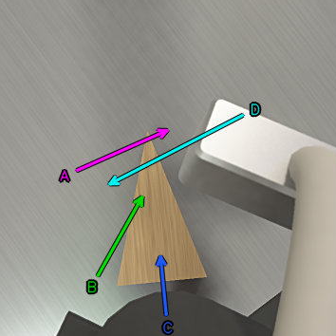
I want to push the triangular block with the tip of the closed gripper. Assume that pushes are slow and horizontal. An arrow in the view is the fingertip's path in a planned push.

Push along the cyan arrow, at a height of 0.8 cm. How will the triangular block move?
It slides, and turns counterclockwise by about 40° (seen from above).
